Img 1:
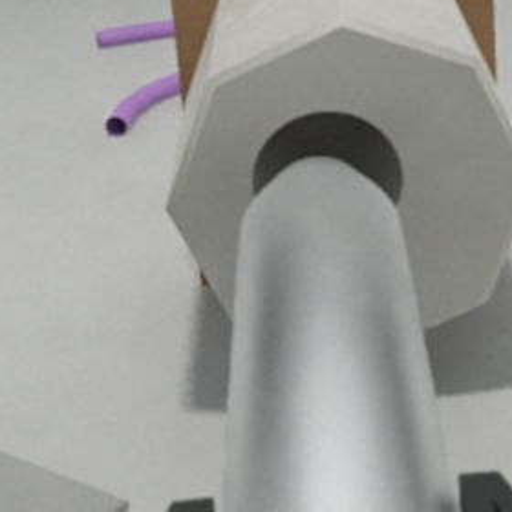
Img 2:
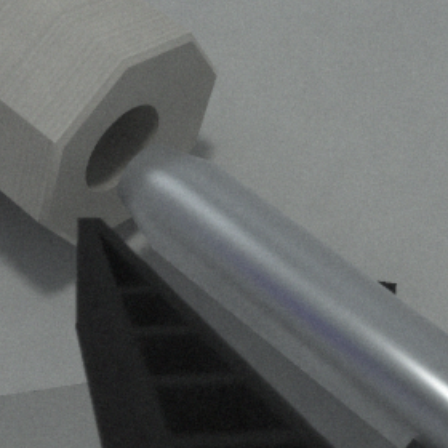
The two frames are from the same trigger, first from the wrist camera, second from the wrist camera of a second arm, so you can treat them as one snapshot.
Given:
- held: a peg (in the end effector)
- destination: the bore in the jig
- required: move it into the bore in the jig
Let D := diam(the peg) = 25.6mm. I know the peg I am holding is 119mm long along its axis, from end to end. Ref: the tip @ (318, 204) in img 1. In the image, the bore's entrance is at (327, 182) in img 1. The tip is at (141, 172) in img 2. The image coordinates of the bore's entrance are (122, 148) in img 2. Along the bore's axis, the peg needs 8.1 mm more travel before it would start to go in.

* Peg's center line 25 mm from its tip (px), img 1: (323, 271)
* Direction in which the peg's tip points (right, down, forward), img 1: [-0.09, -0.31, 0.95]
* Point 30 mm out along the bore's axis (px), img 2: (212, 217)
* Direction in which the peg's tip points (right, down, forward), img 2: [-0.71, -0.55, 0.44]
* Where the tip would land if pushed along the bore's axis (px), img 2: (117, 154)
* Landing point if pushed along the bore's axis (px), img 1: (317, 185)
